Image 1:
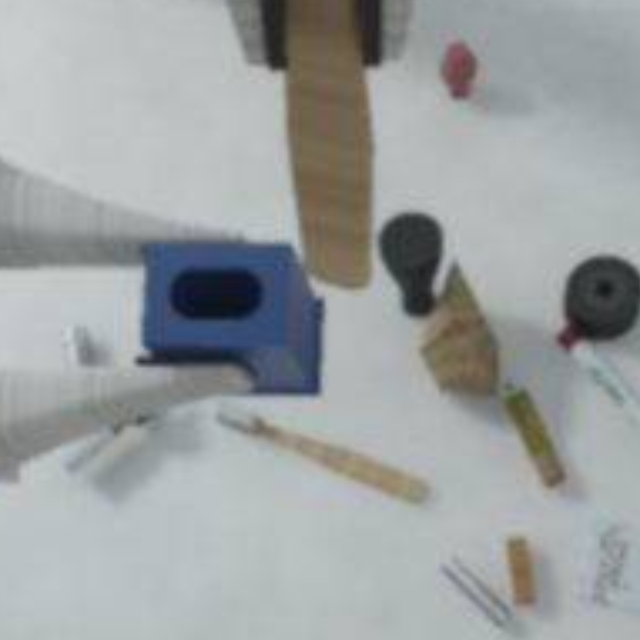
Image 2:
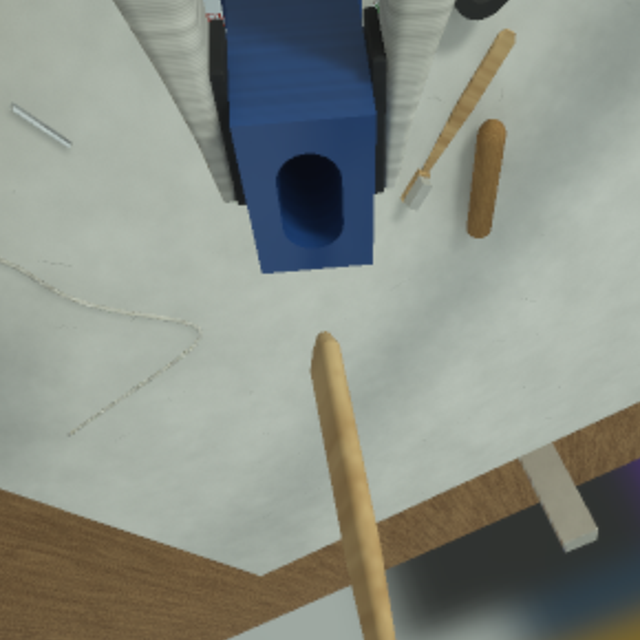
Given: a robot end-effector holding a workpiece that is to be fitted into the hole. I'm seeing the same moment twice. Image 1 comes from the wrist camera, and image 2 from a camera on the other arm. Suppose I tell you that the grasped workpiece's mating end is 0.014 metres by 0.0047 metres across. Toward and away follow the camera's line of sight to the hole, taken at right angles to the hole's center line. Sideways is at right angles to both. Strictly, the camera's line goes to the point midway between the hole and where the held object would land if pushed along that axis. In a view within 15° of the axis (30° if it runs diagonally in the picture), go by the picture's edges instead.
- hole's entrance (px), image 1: (215, 293)
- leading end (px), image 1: (338, 281)
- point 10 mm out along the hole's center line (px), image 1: (202, 276)
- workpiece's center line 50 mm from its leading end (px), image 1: (328, 129)
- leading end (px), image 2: (321, 342)
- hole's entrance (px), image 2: (311, 205)
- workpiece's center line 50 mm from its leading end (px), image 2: (365, 565)
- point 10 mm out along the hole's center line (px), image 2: (315, 248)
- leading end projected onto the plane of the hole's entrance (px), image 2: (318, 307)
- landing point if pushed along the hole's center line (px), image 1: (343, 297)
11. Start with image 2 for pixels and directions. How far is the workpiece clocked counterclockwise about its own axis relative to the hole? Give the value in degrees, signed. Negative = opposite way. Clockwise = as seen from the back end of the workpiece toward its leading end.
-14
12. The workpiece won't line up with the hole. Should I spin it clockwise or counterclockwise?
Spin it 14° counterclockwise.
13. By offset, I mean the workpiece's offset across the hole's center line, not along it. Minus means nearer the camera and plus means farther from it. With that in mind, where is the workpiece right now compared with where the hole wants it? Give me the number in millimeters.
+28 mm
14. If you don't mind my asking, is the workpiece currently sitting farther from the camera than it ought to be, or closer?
farther
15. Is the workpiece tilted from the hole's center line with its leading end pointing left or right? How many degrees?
left, 5 degrees
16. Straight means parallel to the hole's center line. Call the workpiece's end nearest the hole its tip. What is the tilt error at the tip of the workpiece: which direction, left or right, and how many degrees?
Left, 5°
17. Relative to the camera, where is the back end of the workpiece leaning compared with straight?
Away from the camera
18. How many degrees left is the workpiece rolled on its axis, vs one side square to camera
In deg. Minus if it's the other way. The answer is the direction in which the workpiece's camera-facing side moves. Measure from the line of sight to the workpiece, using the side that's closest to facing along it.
-17
